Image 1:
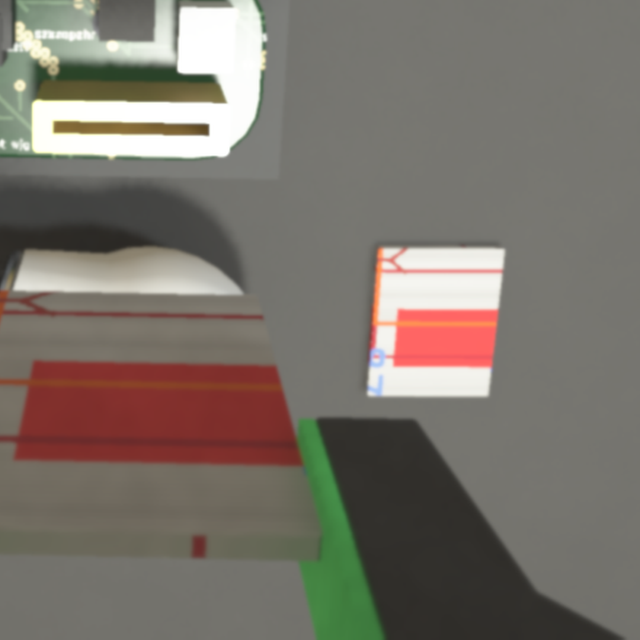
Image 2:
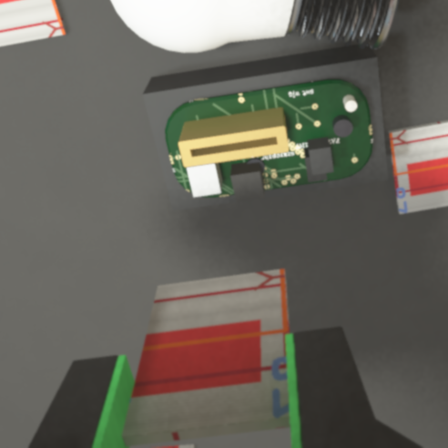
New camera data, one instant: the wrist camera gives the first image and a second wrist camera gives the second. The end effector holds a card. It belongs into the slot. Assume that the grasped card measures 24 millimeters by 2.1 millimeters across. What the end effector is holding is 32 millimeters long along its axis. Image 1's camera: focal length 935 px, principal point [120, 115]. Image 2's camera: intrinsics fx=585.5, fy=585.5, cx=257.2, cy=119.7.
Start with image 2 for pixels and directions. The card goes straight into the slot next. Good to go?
Yes. It's lined up and straight, so push it straight in.
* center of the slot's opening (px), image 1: [131, 128]
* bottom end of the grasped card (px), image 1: [128, 301]
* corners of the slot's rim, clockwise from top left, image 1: [51, 119], [211, 122], [210, 137], [51, 134]
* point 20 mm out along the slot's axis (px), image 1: [130, 171]
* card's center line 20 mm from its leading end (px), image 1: [126, 428]
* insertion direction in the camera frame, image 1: [0.02, -0.27, 0.96]
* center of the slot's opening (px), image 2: [233, 146]
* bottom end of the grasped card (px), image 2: [221, 281]
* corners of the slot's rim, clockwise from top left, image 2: [189, 149], [276, 136], [277, 144], [191, 157]
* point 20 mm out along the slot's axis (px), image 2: [230, 182]
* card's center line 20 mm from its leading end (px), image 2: [214, 364]
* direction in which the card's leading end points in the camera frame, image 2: [0.00, -0.40, 0.92]
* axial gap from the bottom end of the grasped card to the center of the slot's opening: 57 mm
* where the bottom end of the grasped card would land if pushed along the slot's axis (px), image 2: [233, 147]
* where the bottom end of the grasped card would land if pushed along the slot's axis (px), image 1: [131, 128]
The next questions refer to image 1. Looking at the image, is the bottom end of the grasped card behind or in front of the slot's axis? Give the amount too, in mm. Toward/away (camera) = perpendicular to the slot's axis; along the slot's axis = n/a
0 mm
